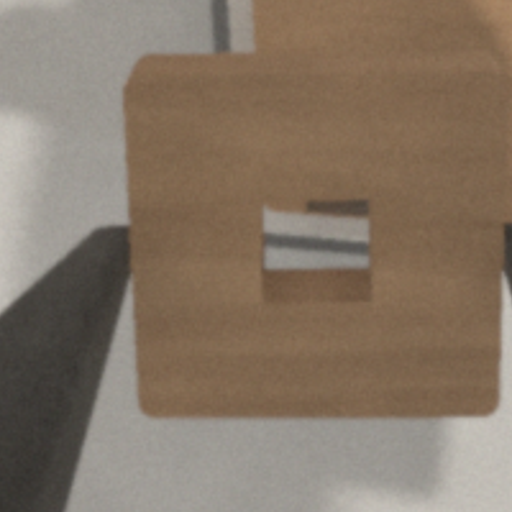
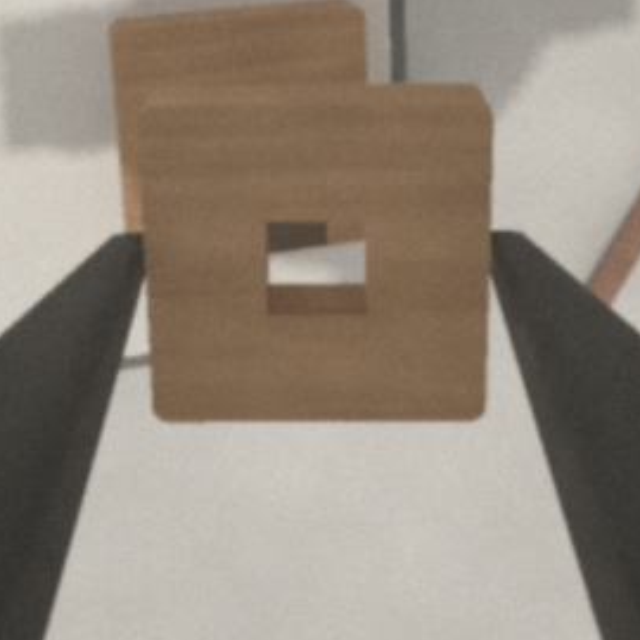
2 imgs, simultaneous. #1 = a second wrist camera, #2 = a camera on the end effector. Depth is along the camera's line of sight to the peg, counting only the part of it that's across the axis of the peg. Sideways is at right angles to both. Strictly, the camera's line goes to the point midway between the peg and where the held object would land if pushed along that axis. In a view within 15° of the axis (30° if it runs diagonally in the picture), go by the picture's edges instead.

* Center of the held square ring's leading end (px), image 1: (316, 220)
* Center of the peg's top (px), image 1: (337, 182)
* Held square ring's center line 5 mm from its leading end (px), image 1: (316, 238)
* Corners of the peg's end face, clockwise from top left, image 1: (303, 148), (370, 152), (372, 217), (306, 211)
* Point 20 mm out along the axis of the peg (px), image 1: (298, 251)
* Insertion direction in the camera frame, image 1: [0.27, -0.23, 0.93]
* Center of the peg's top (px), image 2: (296, 219)
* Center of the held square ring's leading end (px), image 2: (316, 239)
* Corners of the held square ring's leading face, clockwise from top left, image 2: (147, 85), (483, 81), (476, 384), (161, 385)
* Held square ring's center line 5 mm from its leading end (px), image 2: (316, 255)
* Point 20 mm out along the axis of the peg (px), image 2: (333, 281)
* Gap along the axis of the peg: 9.4 mm
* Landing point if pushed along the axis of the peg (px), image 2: (299, 212)
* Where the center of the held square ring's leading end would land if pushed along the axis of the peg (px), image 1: (333, 189)

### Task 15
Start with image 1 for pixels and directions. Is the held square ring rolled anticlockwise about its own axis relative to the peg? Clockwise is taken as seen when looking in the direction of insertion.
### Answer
No

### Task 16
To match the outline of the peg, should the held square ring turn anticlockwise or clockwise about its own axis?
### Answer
Anticlockwise

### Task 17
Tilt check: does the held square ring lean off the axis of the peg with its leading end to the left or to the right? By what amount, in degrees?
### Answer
12.4 degrees left

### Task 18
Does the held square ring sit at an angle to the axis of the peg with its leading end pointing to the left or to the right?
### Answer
Left

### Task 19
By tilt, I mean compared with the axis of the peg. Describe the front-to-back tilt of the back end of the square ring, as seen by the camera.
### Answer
Leaning toward the camera

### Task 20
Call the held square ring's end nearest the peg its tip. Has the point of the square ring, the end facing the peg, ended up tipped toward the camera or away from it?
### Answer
Away from it

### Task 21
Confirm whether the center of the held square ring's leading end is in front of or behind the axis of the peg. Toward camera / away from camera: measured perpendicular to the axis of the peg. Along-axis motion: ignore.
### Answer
Behind

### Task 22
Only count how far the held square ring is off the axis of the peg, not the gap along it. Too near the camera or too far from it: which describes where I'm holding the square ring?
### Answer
Too far from it.

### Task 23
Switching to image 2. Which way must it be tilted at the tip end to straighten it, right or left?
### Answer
left

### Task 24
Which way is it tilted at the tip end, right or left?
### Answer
right
